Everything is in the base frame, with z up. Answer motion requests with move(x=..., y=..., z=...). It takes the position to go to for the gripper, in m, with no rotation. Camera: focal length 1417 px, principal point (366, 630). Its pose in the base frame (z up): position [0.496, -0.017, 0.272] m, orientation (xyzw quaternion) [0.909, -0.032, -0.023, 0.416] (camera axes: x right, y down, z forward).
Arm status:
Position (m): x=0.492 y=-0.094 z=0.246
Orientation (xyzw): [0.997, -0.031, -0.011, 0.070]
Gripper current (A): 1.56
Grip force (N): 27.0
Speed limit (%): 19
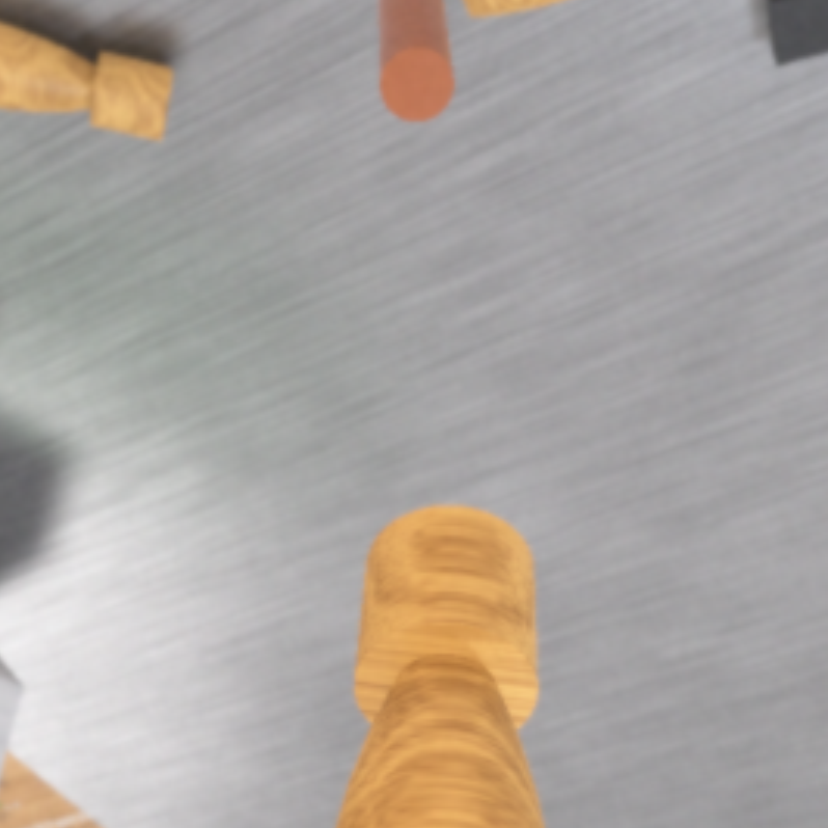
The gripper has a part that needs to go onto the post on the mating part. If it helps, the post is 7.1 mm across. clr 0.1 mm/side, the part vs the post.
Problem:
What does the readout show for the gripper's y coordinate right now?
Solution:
-0.094 m

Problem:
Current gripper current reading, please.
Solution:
1.56 A

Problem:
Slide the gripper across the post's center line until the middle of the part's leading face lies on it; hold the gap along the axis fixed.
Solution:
move(x=0.492, y=-0.073, z=0.243)

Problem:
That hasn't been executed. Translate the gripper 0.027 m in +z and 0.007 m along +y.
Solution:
move(x=0.492, y=-0.087, z=0.273)
